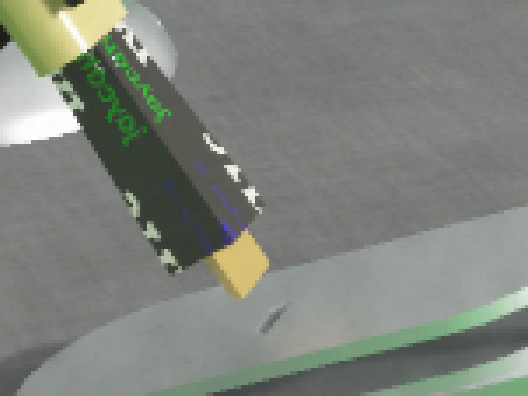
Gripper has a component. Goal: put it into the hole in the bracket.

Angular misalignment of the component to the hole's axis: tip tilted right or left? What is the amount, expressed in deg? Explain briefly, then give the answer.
Tip at [249, 285]
30 mm back along its center line: [111, 83]
If it were straight, that would be at [150, 66]
The difference has a component of 43.3 px left
At about 8.17 px/mm, that's 43.3 / 8.17 = 5.3 mm
Its rear end leans asin(5.3 / 30) = 10° that way, so its tip points right
So: 10 degrees right
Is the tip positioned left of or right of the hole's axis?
left
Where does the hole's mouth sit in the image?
[271, 318]
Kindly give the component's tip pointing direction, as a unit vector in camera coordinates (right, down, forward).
[0.51, 0.76, 0.40]
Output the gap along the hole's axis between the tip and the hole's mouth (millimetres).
5.5
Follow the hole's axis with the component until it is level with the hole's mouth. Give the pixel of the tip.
[267, 323]
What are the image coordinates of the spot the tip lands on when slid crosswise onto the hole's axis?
[254, 280]
